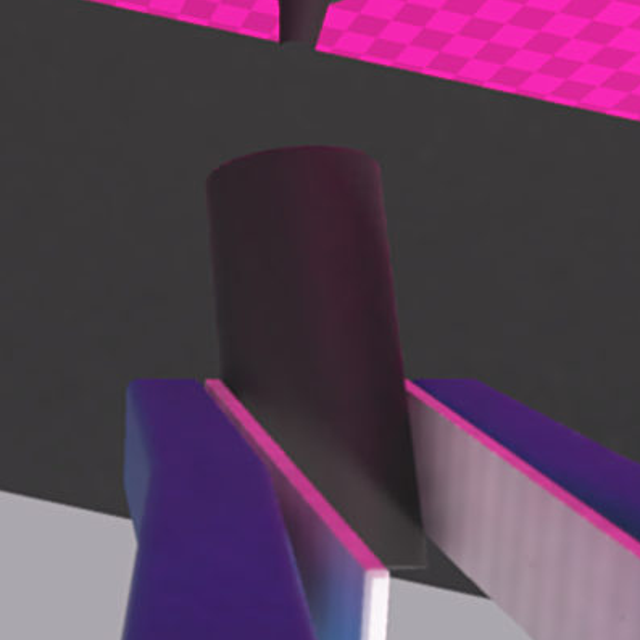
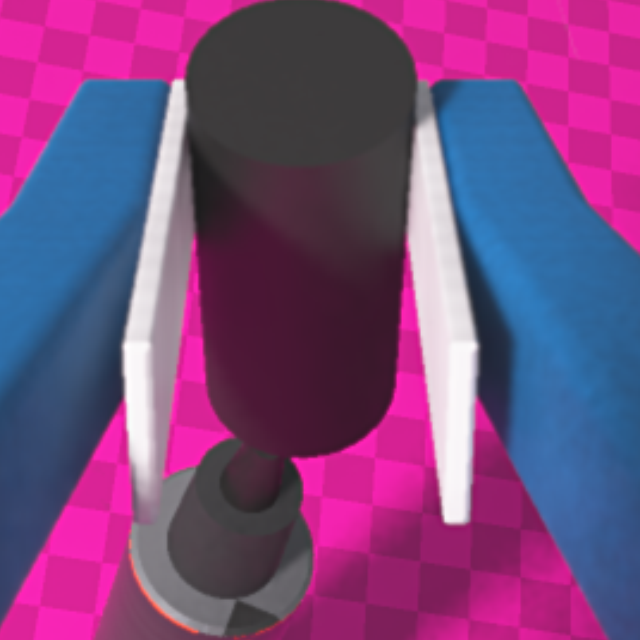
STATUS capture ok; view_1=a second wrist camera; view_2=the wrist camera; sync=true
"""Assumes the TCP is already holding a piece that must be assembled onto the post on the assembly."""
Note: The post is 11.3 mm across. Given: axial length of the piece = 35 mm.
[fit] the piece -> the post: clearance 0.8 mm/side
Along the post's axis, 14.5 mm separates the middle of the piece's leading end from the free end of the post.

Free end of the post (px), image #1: [297, 49]
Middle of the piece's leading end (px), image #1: [289, 174]
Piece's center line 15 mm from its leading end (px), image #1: [305, 332]
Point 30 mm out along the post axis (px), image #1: [257, 338]
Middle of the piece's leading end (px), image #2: [300, 378]
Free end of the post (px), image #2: [268, 441]
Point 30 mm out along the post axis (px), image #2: [351, 246]
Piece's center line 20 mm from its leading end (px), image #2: [300, 222]
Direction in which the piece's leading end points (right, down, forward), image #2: [0.00, 0.64, 0.77]
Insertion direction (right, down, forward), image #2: [-0.22, 0.60, 0.77]
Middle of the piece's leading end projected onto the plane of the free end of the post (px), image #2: [263, 464]
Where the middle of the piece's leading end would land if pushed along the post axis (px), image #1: [308, 39]
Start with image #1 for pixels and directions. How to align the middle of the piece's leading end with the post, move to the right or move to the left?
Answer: Left
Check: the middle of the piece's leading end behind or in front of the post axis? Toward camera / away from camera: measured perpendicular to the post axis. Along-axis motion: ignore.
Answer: In front
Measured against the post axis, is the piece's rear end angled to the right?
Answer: Yes
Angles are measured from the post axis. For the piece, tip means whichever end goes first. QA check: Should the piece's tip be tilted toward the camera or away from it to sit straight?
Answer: The tip should be tilted 5° away from the camera.
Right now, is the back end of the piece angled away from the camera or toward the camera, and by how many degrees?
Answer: Away from the camera, 5 degrees
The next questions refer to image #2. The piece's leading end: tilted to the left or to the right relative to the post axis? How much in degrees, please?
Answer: 13 degrees right
